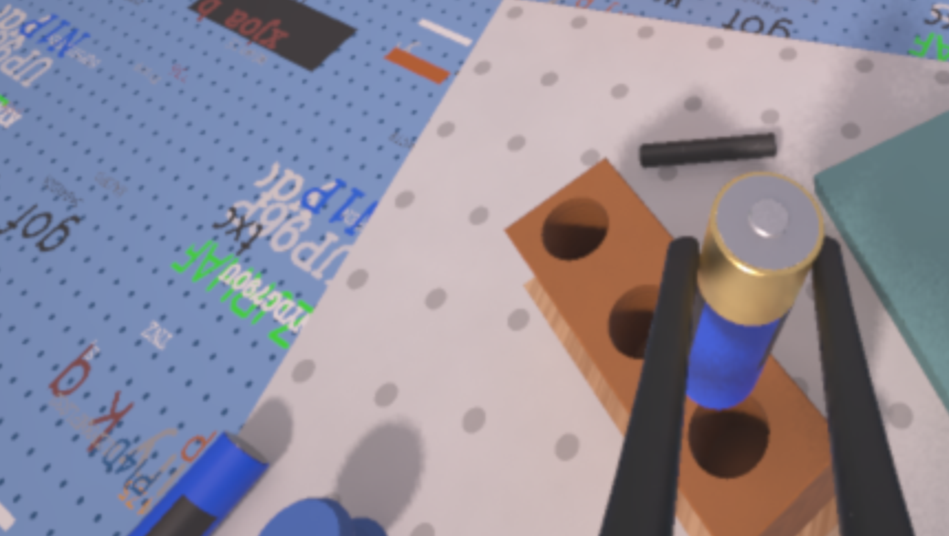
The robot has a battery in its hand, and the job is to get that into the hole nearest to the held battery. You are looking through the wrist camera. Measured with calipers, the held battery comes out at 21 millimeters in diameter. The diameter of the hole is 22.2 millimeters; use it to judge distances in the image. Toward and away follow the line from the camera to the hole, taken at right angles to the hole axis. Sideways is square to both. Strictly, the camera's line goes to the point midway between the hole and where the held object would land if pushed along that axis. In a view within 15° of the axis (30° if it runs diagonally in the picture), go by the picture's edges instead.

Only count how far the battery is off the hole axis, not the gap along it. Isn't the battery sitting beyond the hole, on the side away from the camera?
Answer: Yes
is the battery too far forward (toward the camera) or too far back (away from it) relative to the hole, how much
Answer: too far back, 6.3 mm
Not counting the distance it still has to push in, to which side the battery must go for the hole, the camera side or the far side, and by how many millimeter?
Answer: To the camera side, 6.3 mm.
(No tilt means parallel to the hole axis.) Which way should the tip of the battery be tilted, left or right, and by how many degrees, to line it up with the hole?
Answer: Right, 14 degrees
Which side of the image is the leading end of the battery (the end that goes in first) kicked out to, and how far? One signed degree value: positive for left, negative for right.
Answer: 14°
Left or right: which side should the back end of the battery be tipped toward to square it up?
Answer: Left
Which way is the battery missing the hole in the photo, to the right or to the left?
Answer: It's missing it to the right.
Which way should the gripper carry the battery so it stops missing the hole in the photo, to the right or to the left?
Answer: It should carry it to the left.
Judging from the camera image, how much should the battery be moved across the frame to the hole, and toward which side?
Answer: 3.5 mm toward the left
